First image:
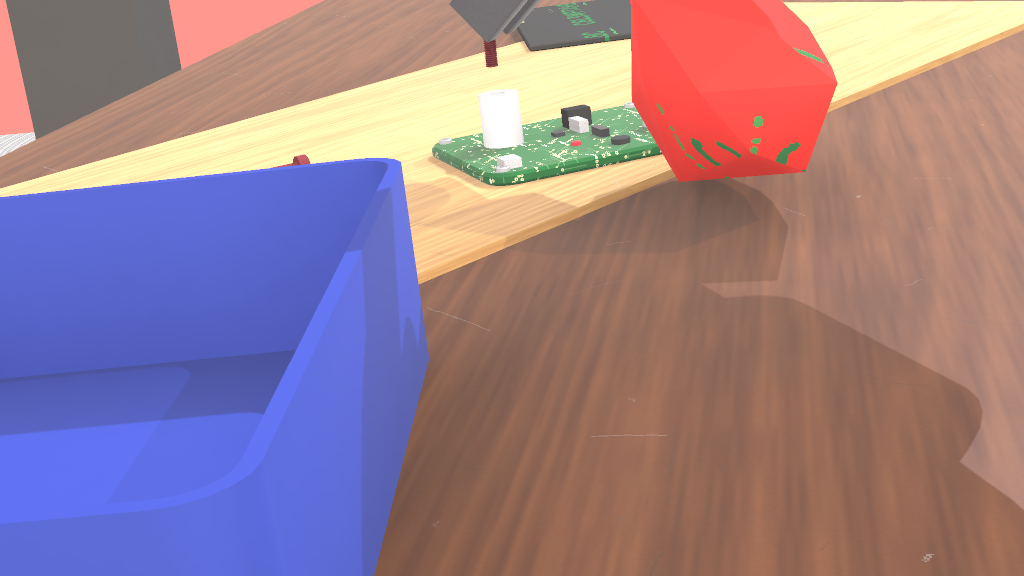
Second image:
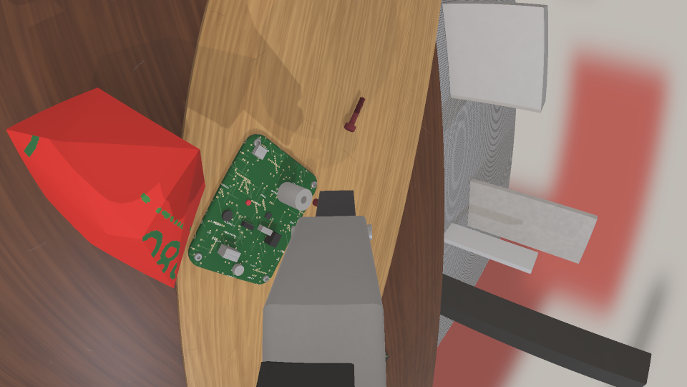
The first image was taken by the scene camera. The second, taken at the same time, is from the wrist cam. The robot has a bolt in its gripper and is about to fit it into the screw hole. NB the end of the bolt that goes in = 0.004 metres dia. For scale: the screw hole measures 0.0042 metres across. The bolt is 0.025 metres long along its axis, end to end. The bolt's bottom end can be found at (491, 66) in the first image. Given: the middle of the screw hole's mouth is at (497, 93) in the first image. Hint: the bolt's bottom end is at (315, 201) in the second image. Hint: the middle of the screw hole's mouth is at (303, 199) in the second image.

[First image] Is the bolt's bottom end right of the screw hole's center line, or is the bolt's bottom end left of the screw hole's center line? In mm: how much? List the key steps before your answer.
Leading end at (491, 66), screw hole at (497, 93)
Gap along the axis ≈ 8.8 mm
Pushed straight in, it lands at (495, 94)
Its miss has a component of 2.7 px left
Scale that way ≈ 3.23 px/mm
Offset = 2.7 / 3.23 = 0.8 mm
Answer: left, 0.8 mm
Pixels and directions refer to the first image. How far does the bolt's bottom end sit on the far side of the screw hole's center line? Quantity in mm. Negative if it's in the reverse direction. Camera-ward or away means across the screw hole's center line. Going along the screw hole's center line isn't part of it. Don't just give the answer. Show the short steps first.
The first image: leading end at (491, 66), screw hole at (497, 93)
The second image: leading end at (315, 201), screw hole at (303, 199)
Let g be the gap along the axis, d the offset away from the first image's camera, and s the offset to the right in the first image
s ≈ -0.8 mm
In the first image it looks 8.4 mm out along the axis: 0.98 g + 0.18 d = 8.4
In the second image it looks 5.8 mm out along the axis: 0.72 g + 0.62 d - 0.31 s = 5.8
Solving: g = 8.8 mm, d = -1.3 mm
Answer: -1.3
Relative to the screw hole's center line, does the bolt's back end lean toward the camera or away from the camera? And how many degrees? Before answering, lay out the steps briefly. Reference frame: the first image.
If it were straight, the bolt would be seen about 81° from end-on
It's seen about 79° from end-on
Its back end leans 81 - 79 = 2° toward the camera, so its leading end points away from the camera
Answer: toward, 2 deg
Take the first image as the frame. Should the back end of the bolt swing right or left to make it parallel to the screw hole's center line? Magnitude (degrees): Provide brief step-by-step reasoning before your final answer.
Leading end at (491, 66)
10 mm back along its center line: (489, 33)
If it were straight, that would be at (487, 33)
The difference has a component of 1.0 px right
At about 3.28 px/mm, that's 1.0 / 3.28 = 0.3 mm
Its back end leans asin(0.3 / 10) = 2° that way, so its leading end points left
Answer: left, 2 deg
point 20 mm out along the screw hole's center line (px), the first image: (490, 28)
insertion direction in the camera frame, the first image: [0.12, 0.95, 0.30]
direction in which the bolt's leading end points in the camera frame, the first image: [0.09, 0.94, 0.33]
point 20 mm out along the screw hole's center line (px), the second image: (330, 210)
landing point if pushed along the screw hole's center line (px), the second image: (303, 197)
